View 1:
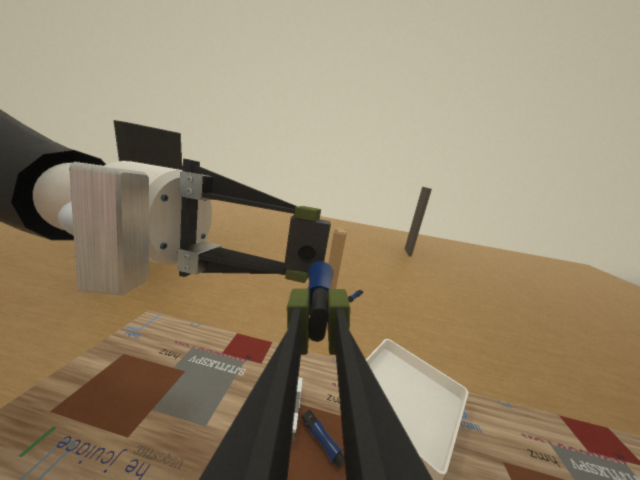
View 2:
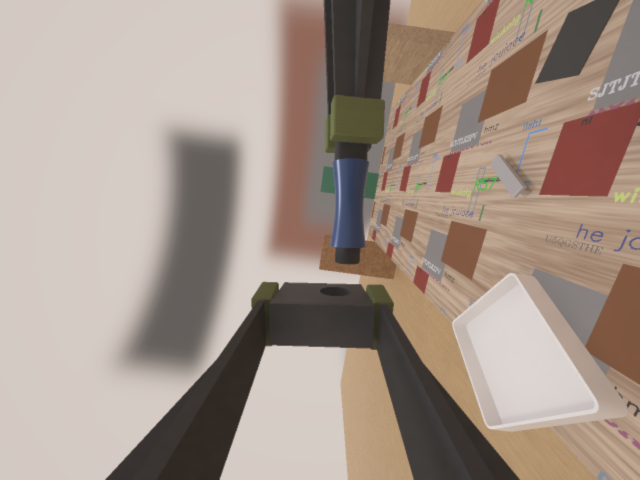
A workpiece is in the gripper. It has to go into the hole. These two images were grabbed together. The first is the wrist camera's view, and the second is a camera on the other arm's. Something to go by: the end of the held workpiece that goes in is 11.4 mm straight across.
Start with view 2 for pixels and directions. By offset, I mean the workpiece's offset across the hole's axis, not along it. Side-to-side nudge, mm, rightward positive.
-5 mm

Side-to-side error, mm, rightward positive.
5 mm

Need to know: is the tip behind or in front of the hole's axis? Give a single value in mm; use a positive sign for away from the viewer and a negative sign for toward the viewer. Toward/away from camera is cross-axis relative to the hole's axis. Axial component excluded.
11

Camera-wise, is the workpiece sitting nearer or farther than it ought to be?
farther

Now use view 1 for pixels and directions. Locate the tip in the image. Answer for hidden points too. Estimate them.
(320,269)

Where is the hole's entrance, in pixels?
(307,254)

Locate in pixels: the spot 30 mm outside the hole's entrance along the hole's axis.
(303,269)

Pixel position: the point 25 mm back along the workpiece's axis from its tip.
(320,285)

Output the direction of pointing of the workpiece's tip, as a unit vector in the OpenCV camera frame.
[0.02, -0.21, 0.98]

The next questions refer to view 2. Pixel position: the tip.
(347,262)

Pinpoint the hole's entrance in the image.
(335,291)

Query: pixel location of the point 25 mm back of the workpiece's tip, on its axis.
(349,207)

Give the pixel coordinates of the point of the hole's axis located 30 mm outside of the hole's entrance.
(337,219)

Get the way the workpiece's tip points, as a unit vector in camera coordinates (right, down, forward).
[-0.02, 1.00, 0.09]

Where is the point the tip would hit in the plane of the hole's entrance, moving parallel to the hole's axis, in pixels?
(346,284)

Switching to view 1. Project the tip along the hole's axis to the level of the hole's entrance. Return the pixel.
(320,264)

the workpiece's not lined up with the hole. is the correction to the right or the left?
to the left

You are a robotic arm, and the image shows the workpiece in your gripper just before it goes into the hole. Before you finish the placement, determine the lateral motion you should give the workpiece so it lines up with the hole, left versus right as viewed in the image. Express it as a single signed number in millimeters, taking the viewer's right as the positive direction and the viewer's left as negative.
-10 mm
